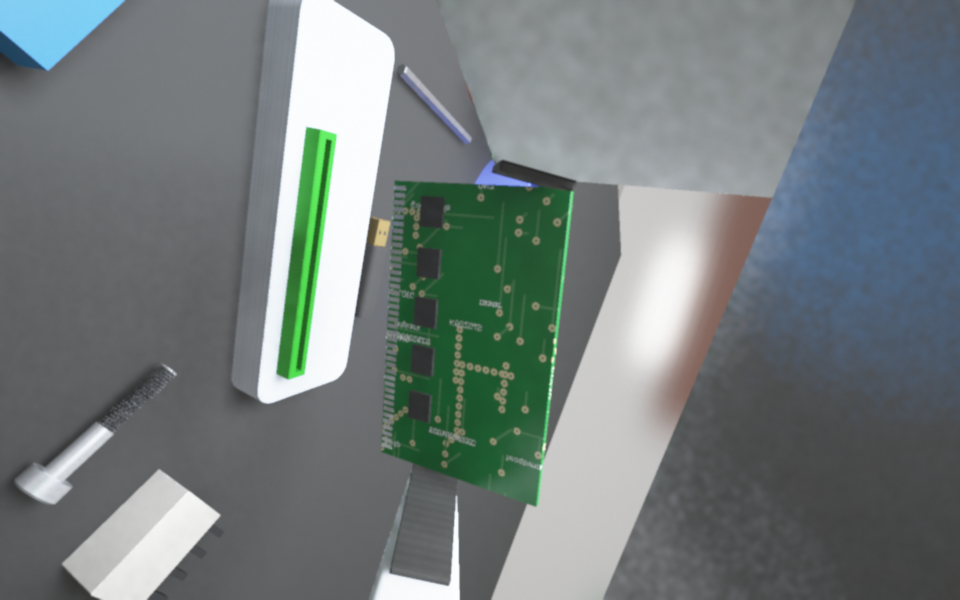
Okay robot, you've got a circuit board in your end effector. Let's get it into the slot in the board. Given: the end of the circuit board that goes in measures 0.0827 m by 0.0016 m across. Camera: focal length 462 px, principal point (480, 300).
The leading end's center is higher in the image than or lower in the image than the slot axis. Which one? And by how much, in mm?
10 mm lower
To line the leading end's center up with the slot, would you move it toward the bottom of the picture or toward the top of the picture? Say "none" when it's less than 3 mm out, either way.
up
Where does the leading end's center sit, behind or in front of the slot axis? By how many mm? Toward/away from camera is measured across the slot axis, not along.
7 mm in front
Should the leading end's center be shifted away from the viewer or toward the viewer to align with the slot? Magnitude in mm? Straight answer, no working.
7 mm away
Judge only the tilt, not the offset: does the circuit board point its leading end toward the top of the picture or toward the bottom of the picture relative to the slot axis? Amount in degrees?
8° down
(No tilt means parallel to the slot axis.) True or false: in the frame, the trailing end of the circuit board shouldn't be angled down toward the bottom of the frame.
False
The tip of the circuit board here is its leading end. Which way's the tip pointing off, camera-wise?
Away from the camera.
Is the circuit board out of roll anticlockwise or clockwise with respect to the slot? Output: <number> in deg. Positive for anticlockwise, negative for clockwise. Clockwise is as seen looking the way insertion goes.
0
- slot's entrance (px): (312, 262)
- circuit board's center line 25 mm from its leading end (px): (461, 337)
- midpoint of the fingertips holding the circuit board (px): (473, 332)
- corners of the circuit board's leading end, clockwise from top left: (393, 187), (397, 188), (384, 444), (380, 446)
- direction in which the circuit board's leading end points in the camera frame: [-0.89, -0.14, 0.43]
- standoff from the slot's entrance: 43 mm
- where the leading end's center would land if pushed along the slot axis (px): (288, 283)
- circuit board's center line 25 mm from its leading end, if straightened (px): (459, 349)
